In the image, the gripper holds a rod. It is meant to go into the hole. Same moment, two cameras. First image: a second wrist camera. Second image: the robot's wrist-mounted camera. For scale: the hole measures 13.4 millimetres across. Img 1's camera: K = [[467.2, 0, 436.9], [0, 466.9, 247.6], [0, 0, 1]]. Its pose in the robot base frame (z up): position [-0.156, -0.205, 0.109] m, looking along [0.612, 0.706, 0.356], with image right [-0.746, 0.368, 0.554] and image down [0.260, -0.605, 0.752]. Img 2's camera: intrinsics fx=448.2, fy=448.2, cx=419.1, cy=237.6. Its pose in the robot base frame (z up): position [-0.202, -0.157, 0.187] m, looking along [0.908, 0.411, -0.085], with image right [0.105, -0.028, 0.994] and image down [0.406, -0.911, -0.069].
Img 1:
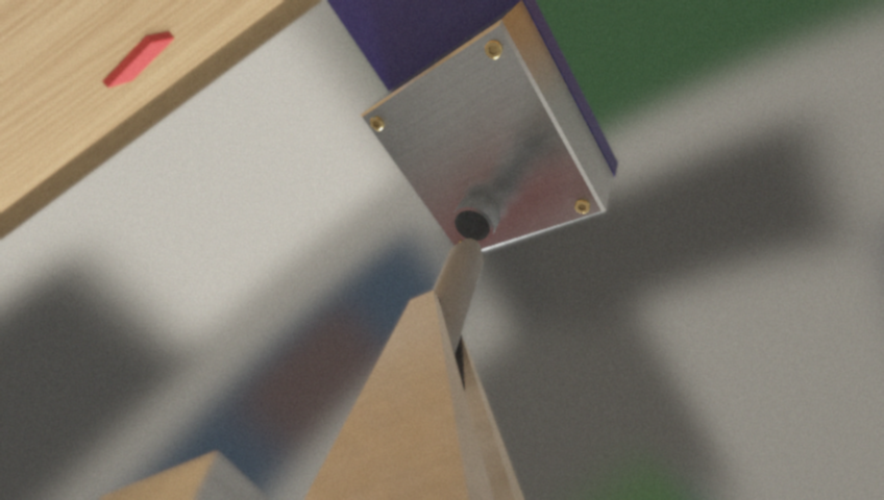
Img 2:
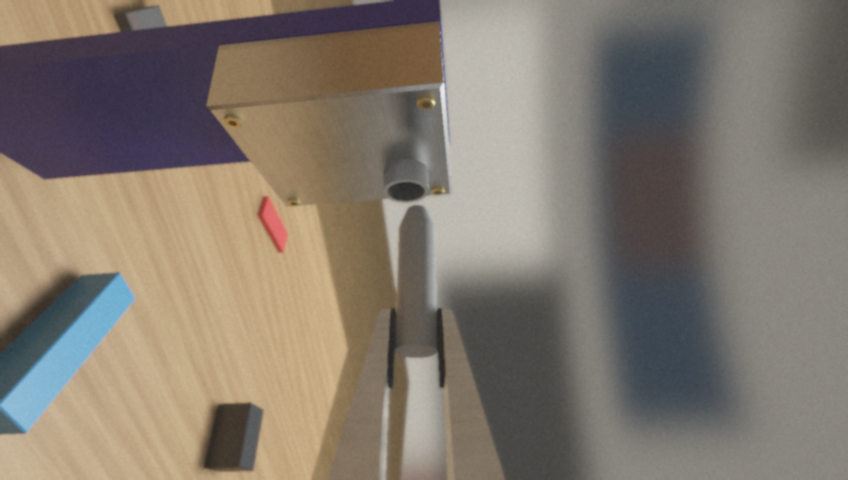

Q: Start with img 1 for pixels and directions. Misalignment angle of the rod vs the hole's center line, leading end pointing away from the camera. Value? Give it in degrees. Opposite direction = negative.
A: 7
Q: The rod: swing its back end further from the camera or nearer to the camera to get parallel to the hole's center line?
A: Further
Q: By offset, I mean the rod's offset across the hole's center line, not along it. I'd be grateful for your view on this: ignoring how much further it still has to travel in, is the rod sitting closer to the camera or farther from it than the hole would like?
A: farther
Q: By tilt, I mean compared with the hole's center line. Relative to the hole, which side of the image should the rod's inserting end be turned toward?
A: Right
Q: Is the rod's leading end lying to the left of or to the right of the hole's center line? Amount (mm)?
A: 3 mm right
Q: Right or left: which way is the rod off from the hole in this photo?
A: It's off to the right.
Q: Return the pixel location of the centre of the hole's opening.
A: (472, 226)
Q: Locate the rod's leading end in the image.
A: (470, 247)
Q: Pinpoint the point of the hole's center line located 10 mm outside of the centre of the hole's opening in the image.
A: (462, 242)
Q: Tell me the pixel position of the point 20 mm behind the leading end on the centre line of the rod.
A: (457, 281)
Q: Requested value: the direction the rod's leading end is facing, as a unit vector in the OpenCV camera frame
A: [0.26, -0.55, 0.79]
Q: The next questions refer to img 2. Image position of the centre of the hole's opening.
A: (406, 191)
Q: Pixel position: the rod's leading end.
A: (417, 210)
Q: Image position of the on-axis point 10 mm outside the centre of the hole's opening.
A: (406, 216)
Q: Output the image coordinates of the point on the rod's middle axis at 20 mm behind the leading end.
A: (416, 260)
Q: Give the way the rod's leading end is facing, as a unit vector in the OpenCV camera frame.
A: [0.00, -0.84, 0.54]
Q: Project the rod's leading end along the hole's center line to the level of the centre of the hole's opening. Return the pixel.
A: (416, 190)
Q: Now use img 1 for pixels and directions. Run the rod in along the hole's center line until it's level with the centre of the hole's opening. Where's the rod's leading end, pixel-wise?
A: (477, 233)
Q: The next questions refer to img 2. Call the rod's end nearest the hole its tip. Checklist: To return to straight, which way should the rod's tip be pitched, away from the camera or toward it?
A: The tip should be pitched 8° toward the camera.
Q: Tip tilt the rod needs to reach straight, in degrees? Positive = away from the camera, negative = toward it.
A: -8°
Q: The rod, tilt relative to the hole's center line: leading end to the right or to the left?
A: Right
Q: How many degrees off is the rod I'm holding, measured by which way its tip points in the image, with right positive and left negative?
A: 2°
